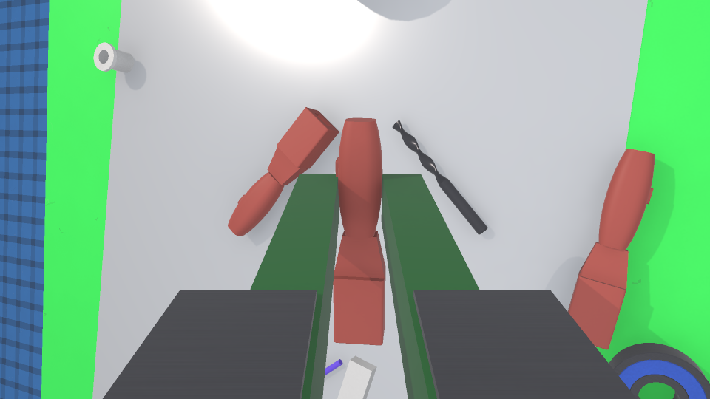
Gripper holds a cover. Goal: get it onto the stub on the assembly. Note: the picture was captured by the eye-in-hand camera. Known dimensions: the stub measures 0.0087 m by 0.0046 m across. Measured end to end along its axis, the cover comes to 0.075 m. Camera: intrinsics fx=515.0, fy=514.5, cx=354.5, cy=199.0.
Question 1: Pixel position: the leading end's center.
[359, 334]

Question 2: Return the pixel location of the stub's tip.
[363, 363]

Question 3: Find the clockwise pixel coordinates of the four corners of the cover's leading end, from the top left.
[338, 323], [384, 326], [382, 346], [333, 343]

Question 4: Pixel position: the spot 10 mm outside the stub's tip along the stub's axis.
[372, 337]

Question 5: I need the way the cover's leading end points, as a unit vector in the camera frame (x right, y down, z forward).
[0.00, 0.96, 0.29]

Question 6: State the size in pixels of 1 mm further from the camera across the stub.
1.3

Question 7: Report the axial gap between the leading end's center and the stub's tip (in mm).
8.0 mm

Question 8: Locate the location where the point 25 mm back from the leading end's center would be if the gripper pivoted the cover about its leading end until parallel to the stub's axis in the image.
[381, 268]

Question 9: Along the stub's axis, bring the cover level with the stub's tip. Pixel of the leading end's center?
[353, 354]

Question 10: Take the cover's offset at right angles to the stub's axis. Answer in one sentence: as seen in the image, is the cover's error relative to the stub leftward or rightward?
Its error is leftward.

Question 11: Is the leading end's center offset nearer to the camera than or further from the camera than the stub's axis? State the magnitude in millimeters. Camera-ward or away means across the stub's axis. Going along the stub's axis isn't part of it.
Further, 3.5 mm

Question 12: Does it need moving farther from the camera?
No.

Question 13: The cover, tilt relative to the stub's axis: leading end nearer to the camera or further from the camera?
Further

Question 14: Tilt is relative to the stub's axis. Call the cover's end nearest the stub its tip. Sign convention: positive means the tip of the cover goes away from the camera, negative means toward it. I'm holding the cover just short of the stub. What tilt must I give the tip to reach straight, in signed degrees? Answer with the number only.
-10

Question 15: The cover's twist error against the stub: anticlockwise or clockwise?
The twist error is anticlockwise.

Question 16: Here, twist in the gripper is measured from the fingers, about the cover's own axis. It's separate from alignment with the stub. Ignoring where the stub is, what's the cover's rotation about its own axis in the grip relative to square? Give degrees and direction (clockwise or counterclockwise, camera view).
6° clockwise

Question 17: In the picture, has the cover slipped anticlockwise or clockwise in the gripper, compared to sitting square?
clockwise

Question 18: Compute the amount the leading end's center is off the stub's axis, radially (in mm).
5.5 mm
